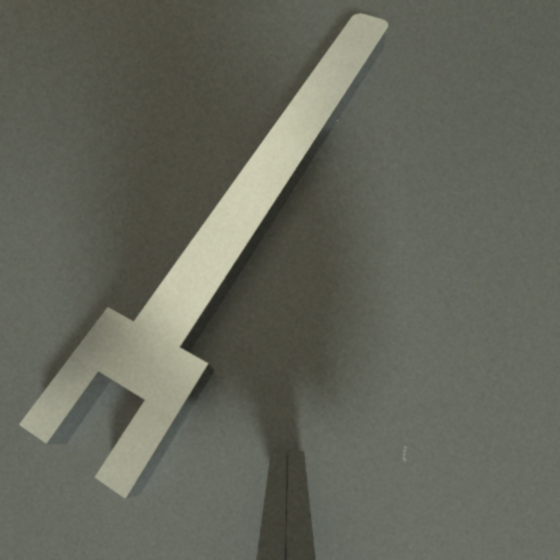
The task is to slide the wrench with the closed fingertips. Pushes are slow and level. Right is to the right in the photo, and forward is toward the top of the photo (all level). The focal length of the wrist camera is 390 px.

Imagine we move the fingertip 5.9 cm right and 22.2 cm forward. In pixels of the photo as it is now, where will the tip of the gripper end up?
(394, 9)

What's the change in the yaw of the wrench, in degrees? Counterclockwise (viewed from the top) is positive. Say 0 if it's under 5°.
0
